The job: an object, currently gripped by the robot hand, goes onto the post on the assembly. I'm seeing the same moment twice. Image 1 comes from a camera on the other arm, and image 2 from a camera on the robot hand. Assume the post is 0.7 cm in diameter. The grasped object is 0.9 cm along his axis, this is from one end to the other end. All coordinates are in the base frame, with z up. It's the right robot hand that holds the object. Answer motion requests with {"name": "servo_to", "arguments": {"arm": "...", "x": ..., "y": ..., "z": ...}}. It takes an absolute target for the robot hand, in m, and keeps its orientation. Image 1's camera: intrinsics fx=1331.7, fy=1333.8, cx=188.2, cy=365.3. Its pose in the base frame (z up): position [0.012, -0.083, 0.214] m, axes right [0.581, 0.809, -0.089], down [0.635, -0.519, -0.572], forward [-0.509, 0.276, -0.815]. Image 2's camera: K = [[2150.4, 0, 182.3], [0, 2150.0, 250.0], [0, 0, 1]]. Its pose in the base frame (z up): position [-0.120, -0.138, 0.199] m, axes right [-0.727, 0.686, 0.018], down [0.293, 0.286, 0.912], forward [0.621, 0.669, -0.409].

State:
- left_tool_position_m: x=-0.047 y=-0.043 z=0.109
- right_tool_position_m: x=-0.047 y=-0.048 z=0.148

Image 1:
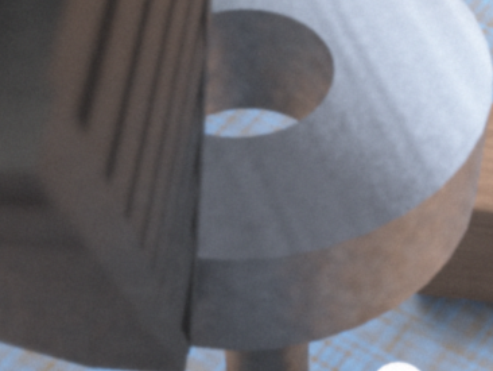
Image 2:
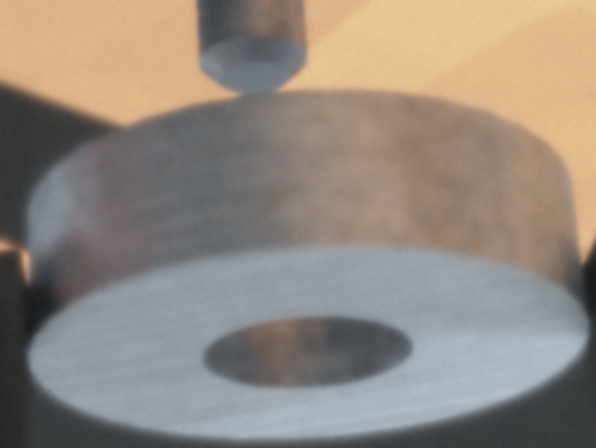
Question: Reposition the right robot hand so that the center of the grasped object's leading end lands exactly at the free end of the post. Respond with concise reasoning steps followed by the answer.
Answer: Now at x=-0.047 y=-0.048 z=0.148
Move by x=0.003 y=-0.001 z=-0.010
x: -0.047 + 0.003 = -0.044
y: -0.048 - 0.001 = -0.049
z: 0.148 - 0.010 = 0.138
Answer: {"name": "servo_to", "arguments": {"arm": "right", "x": -0.044, "y": -0.049, "z": 0.138}}
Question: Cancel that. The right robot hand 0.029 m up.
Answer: {"name": "servo_to", "arguments": {"arm": "right", "x": -0.047, "y": -0.048, "z": 0.177}}
